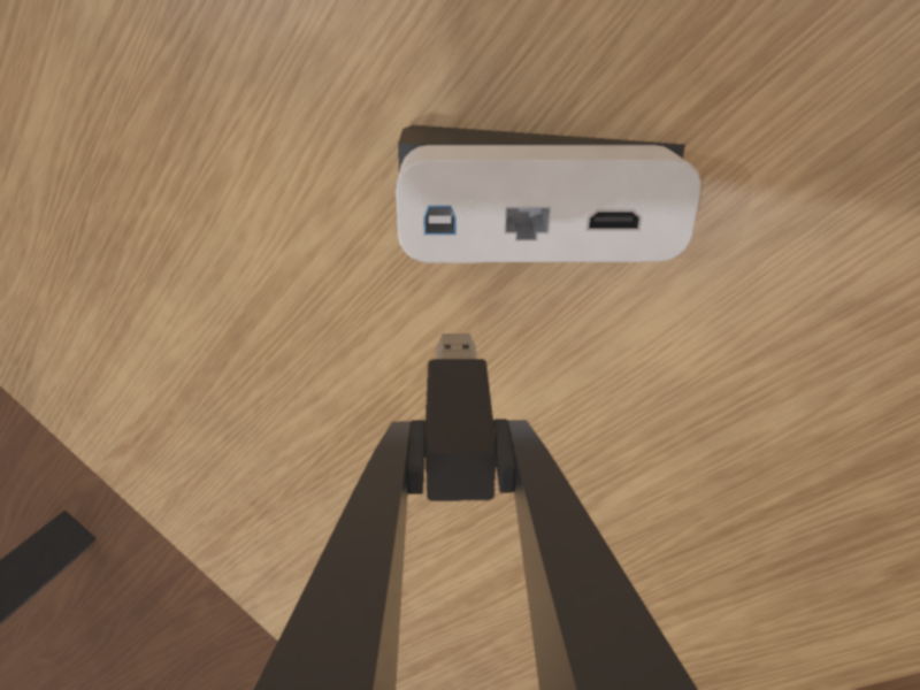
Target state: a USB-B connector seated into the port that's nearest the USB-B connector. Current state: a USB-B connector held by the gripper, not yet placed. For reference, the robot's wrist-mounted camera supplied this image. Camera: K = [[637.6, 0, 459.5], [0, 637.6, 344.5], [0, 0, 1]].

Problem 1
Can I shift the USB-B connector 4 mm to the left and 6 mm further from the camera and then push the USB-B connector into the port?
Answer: No. That move goes the wrong way. Shift the USB-B connector 4 mm to the left and 6 mm nearer to the camera. Then guide it straight in.
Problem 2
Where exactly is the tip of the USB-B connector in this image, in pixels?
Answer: [456, 348]
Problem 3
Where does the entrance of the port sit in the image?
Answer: [439, 220]
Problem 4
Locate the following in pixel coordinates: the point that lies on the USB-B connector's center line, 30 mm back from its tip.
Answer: [459, 438]
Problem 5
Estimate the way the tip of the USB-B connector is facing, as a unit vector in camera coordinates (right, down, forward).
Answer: [-0.02, -0.48, 0.88]
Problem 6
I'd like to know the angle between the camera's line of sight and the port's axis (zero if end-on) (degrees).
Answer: 18°
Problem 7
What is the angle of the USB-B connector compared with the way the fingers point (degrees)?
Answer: 5°
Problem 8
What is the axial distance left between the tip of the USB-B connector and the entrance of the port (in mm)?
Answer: 67 mm
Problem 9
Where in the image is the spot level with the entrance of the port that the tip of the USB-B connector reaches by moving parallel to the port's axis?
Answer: [452, 238]
